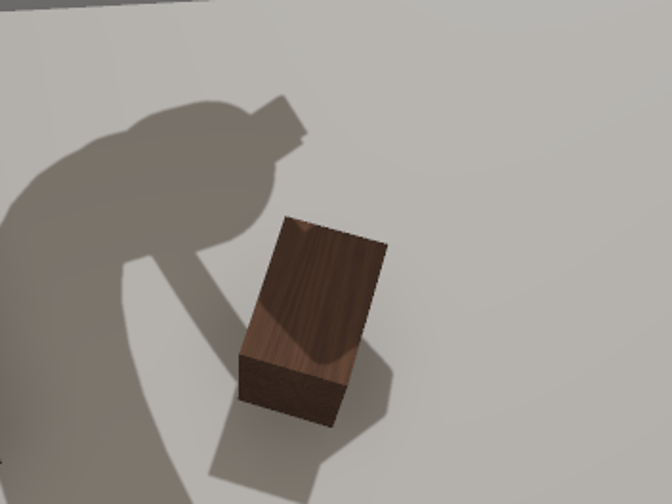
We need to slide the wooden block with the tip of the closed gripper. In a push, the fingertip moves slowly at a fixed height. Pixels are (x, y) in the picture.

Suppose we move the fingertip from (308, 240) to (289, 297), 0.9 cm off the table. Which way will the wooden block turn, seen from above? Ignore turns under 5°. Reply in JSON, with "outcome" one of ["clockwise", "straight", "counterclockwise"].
{"outcome": "counterclockwise"}
